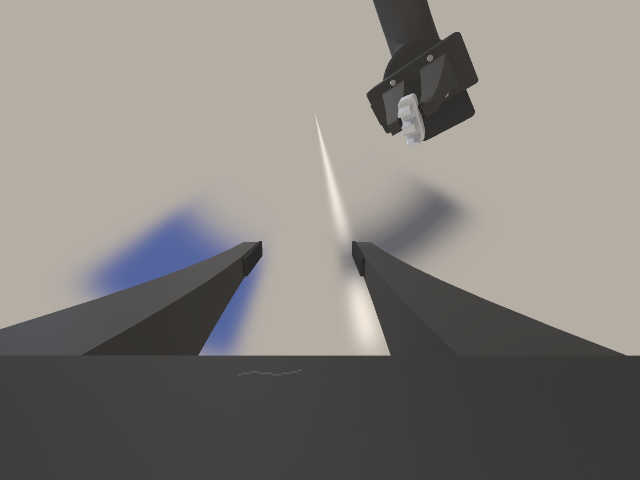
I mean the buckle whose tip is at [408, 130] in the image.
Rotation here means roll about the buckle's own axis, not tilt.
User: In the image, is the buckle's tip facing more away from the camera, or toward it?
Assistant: toward

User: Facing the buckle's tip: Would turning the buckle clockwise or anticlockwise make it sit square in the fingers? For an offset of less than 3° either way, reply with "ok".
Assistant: anticlockwise

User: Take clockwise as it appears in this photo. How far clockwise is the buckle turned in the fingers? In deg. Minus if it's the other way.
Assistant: +10

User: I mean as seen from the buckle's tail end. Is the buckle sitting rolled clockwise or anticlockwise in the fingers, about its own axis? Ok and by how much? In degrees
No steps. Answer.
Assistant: anticlockwise, 10°

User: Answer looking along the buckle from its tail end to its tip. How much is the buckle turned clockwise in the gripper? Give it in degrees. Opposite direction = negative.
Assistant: -10
